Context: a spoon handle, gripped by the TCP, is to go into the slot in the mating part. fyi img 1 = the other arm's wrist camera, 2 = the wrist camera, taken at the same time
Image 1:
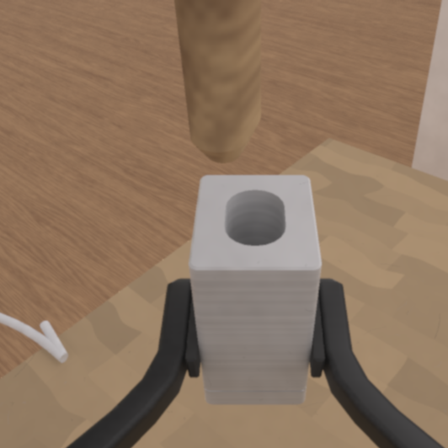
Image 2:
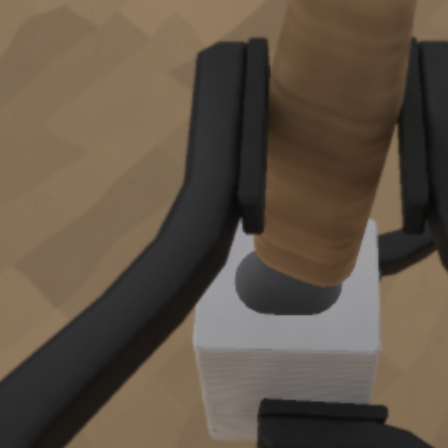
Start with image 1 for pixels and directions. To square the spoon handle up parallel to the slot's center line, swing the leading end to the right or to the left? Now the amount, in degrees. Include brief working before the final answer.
Leading end at x=227, y=147
20 mm back along its center line: x=220, y=19
If it were straight, that would be at x=222, y=15
The difference has a component of 1.5 px to the left
At about 7.59 px/mm, that's 1.5 / 7.59 = 0.2 mm
Its tail end leans asin(0.2 / 20) = 1° that way, so its leading end points to the right
So: Left, 1 degree
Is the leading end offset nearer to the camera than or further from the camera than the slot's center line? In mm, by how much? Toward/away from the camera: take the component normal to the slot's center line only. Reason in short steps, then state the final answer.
Image 1: leading end at x=227, y=147, slot at x=255, y=216
Image 2: leading end at x=302, y=261, slot at x=288, y=280
Let g be the gap along the axis, d the offset away from image 1's camera, and s the offset to the right in image 1
s ≈ -4.4 mm
In image 1 it looks 10.9 mm out along the axis: 0.78 g + 0.62 d + 0.02 s = 10.9
In image 2 it looks 1.8 mm across the axis (right is positive): -1.0 d - 0.01 s = 1.8
Solving: g = 15.5 mm, d = -1.8 mm
So: Nearer, 1.8 mm
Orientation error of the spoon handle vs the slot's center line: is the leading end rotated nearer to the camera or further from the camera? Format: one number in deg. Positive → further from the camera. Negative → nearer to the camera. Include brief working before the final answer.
Leading end at x=227, y=147
20 mm back along its center line: x=220, y=19
If it were straight, that would be at x=222, y=15
The difference has a component of 3.7 px nearer to the camera
At about 2.54 px/mm, that's 3.7 / 2.54 = 1.5 mm
Its tail end leans asin(1.5 / 20) = 4° that way, so its leading end points further from the camera
So: +4
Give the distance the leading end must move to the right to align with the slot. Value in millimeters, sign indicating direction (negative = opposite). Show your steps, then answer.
Leading end at x=227, y=147, slot at x=255, y=216
Gap along the axis ≈ 15.4 mm
Pushed straight in, it lands at x=230, y=222
Its miss has a component of 24.5 px to the left
Scale that way ≈ 5.51 px/mm
Offset = 24.5 / 5.51 = 4.4 mm
So: +4.4
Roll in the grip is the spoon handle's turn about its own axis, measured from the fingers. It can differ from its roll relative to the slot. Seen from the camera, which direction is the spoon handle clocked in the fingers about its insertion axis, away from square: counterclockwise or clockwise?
clockwise
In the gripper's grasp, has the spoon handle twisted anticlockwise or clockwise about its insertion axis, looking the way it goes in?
Clockwise
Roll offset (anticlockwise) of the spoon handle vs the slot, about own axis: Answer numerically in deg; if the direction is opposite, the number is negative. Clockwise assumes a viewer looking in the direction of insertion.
-20
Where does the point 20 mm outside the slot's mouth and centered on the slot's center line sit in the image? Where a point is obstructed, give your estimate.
x=255, y=115
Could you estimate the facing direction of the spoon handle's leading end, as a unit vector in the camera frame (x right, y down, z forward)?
[0.01, 0.69, 0.73]
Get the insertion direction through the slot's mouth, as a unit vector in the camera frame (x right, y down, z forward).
[0.00, 0.74, 0.68]
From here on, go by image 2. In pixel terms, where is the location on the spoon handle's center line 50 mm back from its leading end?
x=346, y=36
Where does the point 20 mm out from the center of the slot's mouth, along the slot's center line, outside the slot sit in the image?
x=289, y=216
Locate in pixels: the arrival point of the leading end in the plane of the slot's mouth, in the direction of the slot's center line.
x=300, y=308
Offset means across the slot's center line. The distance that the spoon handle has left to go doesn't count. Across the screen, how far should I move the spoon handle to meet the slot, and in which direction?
1.9 mm to the left
